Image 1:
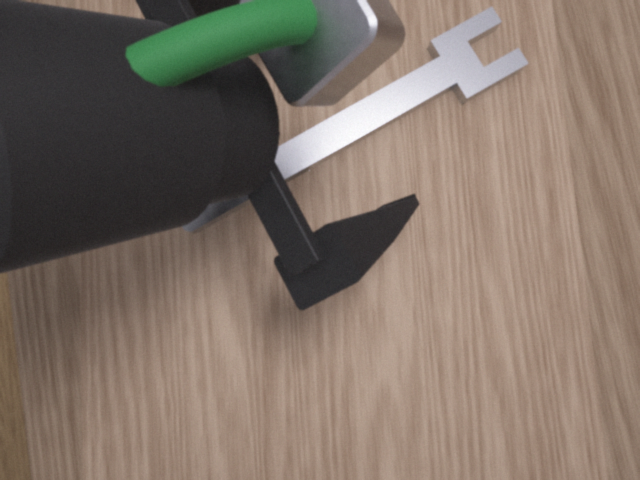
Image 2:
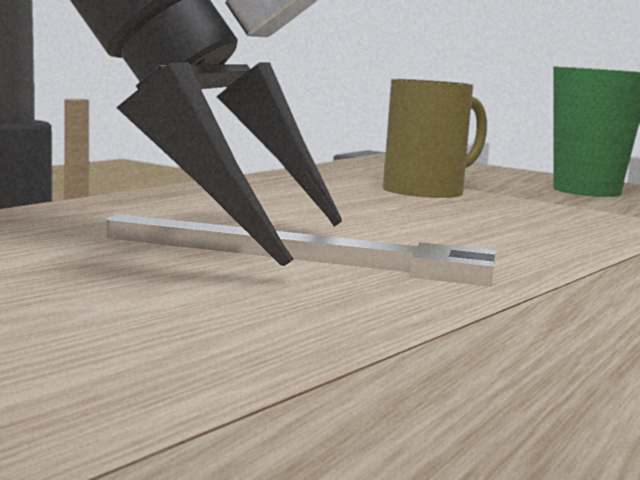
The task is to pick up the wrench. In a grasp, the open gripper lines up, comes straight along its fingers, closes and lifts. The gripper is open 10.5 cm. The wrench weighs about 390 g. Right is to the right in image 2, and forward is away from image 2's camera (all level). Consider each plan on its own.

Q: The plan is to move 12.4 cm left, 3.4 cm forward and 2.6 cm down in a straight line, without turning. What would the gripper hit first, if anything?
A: The table

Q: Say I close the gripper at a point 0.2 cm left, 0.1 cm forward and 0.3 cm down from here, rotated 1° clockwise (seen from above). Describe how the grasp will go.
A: It's held firmly, and lifts cleanly.

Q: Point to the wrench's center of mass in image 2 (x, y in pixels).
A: (311, 247)

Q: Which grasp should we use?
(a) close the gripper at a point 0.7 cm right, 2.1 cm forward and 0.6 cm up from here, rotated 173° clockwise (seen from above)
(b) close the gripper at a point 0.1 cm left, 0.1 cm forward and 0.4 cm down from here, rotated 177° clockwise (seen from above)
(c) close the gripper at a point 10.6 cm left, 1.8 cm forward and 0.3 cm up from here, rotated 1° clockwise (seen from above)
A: (b)

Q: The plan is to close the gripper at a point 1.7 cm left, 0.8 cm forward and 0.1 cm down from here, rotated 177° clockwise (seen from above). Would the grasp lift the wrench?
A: Yes.
